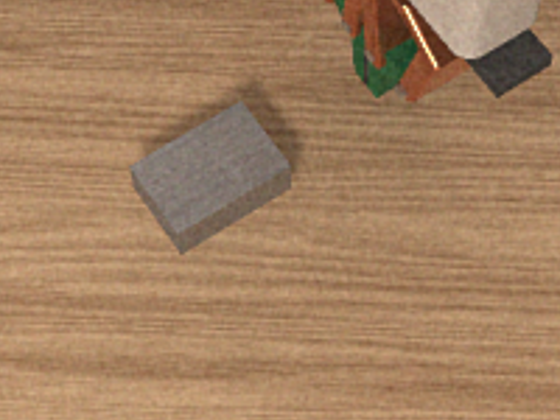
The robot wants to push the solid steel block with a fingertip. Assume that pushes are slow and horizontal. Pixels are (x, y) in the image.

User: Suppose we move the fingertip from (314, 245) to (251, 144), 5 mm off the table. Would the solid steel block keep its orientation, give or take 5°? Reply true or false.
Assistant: false

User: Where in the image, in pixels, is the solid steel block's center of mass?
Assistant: (211, 177)

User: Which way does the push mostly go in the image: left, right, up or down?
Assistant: up
